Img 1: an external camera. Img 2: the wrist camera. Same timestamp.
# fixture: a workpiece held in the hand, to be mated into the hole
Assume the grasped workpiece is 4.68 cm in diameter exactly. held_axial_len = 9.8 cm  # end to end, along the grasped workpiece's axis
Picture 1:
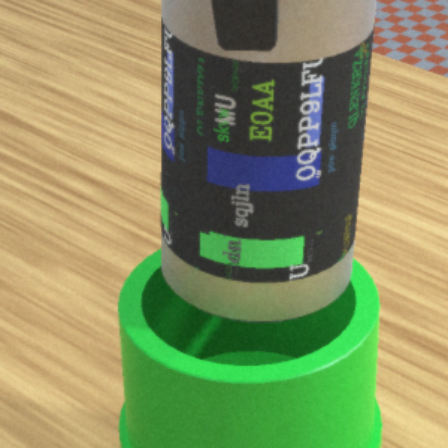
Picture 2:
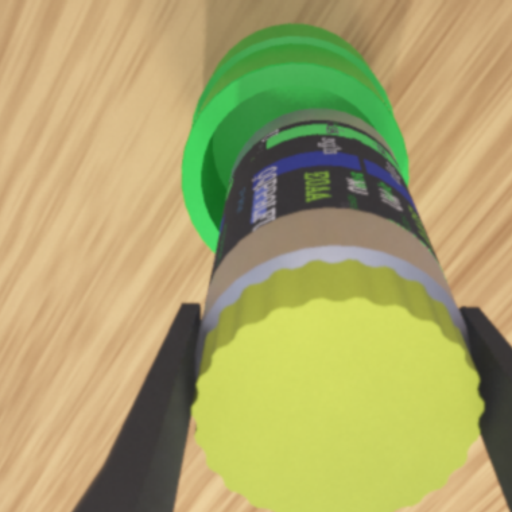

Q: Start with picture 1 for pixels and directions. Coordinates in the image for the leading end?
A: [256, 269]
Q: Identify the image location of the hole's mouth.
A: [248, 297]
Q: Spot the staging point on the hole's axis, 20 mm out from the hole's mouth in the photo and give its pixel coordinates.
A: [247, 228]
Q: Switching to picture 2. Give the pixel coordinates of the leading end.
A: [314, 192]
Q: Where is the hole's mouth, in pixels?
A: [294, 183]
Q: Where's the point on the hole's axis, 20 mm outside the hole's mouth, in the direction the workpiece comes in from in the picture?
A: [295, 207]
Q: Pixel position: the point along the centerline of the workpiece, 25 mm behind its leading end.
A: [318, 230]
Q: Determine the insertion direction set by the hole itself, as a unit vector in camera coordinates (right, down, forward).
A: [0.02, -0.48, 0.87]
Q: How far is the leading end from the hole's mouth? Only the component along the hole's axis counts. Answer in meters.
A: 0.0047 m
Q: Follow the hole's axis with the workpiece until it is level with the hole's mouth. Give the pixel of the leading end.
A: [314, 187]
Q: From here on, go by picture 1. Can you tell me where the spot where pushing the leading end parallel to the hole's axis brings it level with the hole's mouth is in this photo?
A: [256, 284]
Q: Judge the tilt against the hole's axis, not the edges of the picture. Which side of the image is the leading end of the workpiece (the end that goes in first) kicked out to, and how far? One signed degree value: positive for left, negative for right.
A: 3°
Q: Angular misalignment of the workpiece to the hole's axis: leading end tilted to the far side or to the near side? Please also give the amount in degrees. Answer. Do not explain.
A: far side, 1 degree
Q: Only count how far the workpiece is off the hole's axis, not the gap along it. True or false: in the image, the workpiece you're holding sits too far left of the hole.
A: False
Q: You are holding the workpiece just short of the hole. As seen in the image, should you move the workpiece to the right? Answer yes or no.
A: No
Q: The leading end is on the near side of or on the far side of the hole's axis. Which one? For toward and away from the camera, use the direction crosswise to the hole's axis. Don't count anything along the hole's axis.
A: far side
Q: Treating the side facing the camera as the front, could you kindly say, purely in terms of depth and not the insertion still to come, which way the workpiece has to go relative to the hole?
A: Toward the front
